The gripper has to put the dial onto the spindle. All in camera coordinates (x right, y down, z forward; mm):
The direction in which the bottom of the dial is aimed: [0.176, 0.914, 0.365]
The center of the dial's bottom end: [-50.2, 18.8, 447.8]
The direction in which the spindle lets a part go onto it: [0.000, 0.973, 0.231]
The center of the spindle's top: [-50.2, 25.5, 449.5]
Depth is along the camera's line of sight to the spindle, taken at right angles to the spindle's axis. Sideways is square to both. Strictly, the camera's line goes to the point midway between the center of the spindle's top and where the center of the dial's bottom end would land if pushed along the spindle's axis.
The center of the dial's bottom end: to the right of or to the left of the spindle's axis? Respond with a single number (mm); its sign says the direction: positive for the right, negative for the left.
0
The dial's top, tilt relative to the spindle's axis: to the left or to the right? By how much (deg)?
11° left
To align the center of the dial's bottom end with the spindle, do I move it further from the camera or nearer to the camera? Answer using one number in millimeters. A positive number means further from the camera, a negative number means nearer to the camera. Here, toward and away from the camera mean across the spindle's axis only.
0
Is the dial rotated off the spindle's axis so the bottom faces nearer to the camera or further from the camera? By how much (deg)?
7° further
